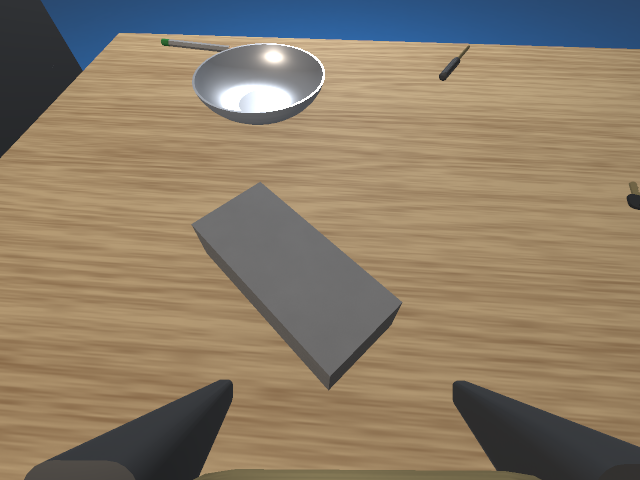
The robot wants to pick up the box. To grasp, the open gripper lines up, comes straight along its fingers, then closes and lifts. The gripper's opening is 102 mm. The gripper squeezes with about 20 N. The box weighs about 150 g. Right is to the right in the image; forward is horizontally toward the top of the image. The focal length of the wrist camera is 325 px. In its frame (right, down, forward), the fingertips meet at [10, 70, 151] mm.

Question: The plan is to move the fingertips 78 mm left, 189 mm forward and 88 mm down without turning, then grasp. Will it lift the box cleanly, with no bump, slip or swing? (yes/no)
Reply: no

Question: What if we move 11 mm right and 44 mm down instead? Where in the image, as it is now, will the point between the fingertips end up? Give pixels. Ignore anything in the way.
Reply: [356, 406]

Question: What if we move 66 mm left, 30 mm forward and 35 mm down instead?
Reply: [228, 348]
